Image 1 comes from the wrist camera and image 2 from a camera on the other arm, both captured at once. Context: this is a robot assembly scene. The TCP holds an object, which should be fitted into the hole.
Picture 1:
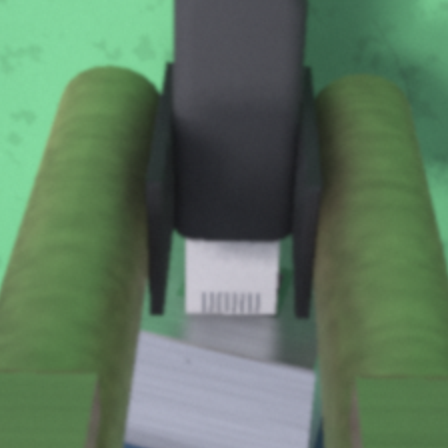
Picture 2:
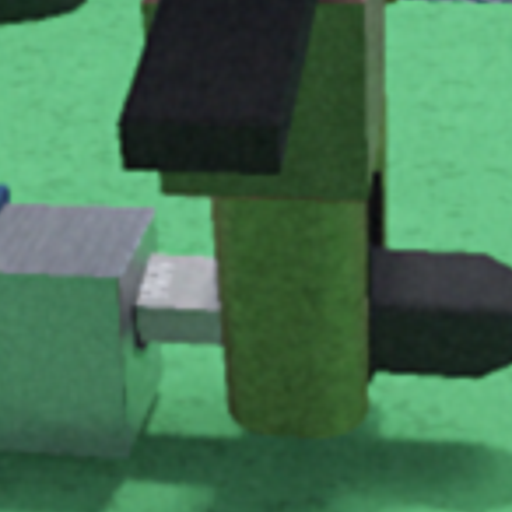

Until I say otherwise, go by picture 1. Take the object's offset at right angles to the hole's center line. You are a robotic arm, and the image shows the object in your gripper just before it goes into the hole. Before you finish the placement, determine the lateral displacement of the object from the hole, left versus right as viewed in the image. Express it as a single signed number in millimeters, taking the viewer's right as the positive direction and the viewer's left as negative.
-1 mm
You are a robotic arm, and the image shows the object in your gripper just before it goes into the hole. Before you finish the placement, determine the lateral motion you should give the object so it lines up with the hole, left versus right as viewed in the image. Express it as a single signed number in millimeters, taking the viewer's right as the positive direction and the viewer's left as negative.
+1 mm
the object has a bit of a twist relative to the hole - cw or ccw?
ccw
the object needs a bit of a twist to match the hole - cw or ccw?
cw
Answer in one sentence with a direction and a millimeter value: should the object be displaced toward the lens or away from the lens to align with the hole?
It should be displaced 3 mm away from the lens.
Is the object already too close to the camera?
Yes
